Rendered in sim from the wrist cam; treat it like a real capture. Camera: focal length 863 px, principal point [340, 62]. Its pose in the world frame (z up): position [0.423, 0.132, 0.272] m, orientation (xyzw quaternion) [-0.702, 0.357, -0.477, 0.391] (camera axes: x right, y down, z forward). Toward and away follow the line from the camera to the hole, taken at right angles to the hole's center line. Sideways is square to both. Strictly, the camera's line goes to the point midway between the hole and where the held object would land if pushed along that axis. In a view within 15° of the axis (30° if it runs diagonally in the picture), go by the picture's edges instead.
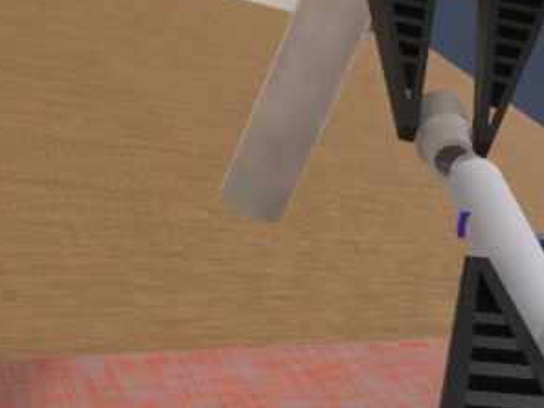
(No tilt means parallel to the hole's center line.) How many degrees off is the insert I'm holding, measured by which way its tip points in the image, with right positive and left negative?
-2°
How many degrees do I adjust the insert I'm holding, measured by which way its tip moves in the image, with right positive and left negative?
2°
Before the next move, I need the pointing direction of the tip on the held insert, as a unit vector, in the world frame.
[0.93, 0.37, 0.01]
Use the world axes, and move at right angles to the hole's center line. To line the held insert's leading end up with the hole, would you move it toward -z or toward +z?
-z
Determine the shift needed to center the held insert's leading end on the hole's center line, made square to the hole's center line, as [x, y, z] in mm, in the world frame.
[1.5, -3.0, -6.6]
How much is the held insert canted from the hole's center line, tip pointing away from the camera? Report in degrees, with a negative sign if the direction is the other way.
1
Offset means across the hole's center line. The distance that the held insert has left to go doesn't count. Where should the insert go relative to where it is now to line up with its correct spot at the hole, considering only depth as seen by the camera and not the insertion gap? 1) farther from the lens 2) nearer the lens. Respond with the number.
1
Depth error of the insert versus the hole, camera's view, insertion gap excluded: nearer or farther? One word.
nearer
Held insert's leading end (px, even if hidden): [466, 166]
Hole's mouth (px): [451, 161]
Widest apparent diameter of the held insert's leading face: 27 px
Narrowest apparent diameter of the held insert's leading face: 24 px
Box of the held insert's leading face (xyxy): [453, 154, 480, 179]
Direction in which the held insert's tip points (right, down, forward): [-0.05, -0.29, 0.95]
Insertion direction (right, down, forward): [-0.03, -0.32, 0.95]
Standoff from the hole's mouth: 18.1 mm
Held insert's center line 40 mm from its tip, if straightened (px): [519, 302]
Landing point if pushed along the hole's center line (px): [450, 125]
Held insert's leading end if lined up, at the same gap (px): [467, 205]
